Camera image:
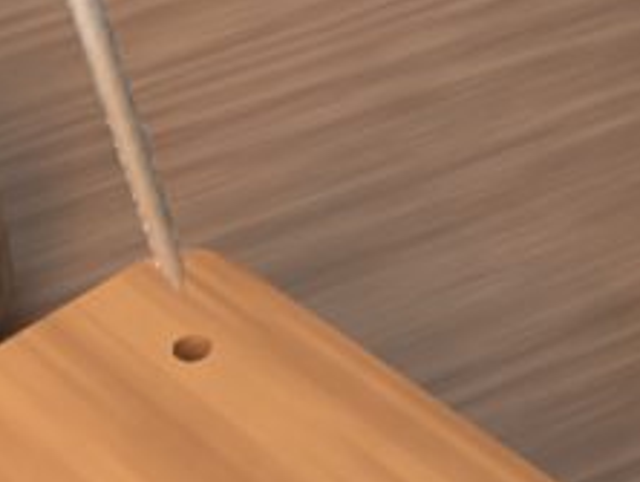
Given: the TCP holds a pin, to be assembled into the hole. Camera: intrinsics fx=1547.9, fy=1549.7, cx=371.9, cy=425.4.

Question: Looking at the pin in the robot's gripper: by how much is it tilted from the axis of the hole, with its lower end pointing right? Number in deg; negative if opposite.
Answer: 5.4

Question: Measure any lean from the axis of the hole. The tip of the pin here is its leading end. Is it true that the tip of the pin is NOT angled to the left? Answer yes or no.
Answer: yes

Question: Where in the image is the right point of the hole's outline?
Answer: (212, 344)

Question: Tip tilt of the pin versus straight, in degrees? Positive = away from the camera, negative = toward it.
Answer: -1.6°

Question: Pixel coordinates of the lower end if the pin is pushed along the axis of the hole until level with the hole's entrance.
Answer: (191, 344)

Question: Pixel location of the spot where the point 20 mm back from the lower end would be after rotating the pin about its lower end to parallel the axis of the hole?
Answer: (150, 142)

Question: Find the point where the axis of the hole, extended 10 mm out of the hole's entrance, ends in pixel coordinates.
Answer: (178, 280)

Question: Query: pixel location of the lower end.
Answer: (180, 292)

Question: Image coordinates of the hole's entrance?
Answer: (192, 347)

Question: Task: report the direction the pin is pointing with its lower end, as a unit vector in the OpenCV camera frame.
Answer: [0.16, 0.69, 0.70]

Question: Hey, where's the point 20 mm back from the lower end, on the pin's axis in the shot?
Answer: (131, 143)
